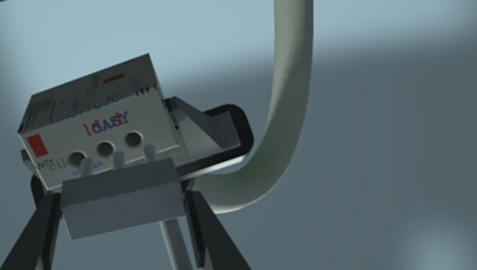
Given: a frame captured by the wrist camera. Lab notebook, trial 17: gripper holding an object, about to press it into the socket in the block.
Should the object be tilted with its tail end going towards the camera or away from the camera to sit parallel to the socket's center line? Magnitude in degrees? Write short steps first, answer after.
If it were straight, the object would be seen about 28° from end-on
It's seen about 27° from end-on
Its tail end leans 28 - 27 = 1° towards the camera, so its leading end points away from the camera
Answer: away, 1 deg
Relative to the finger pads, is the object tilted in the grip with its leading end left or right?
left
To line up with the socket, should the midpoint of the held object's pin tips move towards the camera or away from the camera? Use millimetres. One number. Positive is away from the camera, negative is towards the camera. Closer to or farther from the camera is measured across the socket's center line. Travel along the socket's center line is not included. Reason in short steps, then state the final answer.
Leading end at (118, 156), socket at (105, 149)
Gap along the axis ≈ 11.2 mm
Pushed straight in, it lands at (117, 143)
Its miss has a component of 6.1 px towards the camera
Scale that way ≈ 2.24 px/mm
Offset = 6.1 / 2.24 = 2.7 mm
Answer: +2.7
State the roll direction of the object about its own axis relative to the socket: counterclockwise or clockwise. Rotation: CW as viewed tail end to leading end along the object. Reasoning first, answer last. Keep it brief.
Across its leading end, its midline runs from (81, 164) to (154, 148)
Matched to the socket, that would run from (83, 169) to (153, 143)
So it's rolled about 8° clockwise
Answer: clockwise
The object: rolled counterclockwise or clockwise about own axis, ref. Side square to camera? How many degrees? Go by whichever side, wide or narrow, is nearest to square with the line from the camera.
counterclockwise, 7 deg
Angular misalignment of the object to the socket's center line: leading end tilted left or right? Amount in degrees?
left, 2 deg
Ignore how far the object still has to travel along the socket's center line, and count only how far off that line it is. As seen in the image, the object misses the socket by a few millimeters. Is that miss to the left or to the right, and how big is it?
To the right, 4.9 mm
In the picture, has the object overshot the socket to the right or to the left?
It has overshot to the right.
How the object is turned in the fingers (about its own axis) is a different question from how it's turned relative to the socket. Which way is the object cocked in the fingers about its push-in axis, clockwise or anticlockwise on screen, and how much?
anticlockwise, 11°
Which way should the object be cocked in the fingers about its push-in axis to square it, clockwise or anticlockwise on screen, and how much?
clockwise, 11°
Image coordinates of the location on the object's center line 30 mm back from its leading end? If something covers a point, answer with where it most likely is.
(122, 198)
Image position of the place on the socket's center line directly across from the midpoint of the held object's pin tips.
(105, 163)
